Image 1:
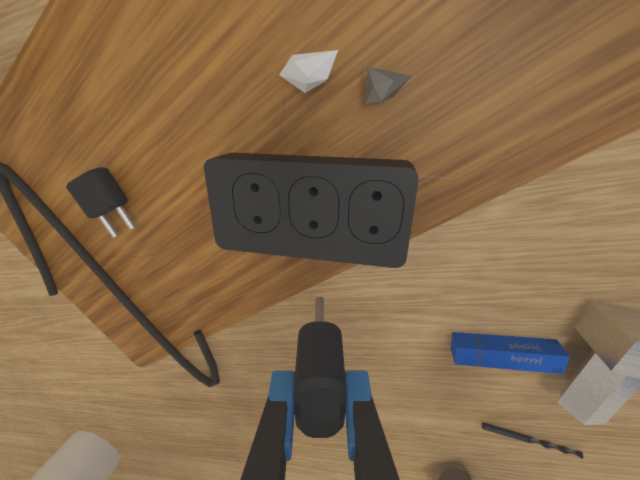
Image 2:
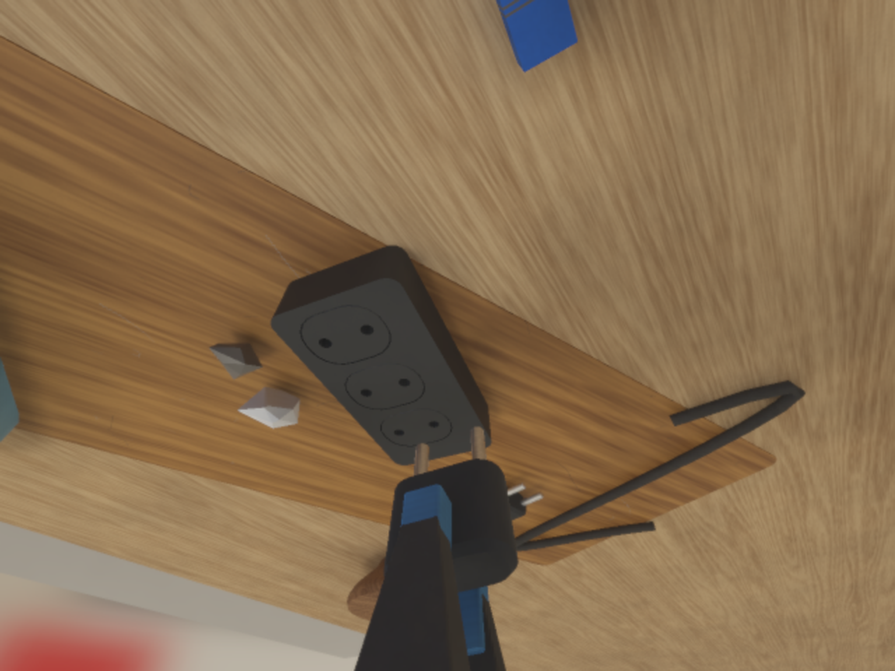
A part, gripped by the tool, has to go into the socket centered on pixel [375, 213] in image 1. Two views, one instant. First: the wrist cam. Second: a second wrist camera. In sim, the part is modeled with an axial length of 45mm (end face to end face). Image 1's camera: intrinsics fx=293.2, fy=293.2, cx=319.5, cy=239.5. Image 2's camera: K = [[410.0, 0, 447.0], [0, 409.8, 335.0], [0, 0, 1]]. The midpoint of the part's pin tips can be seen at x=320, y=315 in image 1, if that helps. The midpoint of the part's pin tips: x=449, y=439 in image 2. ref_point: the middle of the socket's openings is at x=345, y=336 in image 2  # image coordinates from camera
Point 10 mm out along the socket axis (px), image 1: x=374, y=220
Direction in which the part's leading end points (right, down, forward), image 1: [0.00, -0.49, 0.87]
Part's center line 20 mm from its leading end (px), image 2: x=449, y=489
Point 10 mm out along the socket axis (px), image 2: x=341, y=354
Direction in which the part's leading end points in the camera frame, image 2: [0.00, -0.49, 0.87]
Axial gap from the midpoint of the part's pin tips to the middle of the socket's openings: 44 mm
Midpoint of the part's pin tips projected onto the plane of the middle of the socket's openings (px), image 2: x=448, y=346
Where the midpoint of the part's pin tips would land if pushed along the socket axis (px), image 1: x=335, y=268

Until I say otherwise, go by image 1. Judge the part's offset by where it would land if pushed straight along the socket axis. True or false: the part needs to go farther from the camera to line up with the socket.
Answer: False

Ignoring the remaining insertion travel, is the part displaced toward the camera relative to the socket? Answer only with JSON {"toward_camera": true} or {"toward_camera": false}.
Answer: {"toward_camera": false}

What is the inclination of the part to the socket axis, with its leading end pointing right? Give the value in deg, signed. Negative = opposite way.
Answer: -13

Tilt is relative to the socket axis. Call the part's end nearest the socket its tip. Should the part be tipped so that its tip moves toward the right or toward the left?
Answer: Its tip should move toward the right.

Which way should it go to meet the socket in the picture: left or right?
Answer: Right

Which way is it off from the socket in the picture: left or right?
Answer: Left

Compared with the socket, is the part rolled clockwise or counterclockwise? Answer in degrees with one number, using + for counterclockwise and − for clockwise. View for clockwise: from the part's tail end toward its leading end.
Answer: 0

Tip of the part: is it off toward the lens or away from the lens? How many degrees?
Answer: Toward the lens, 3°
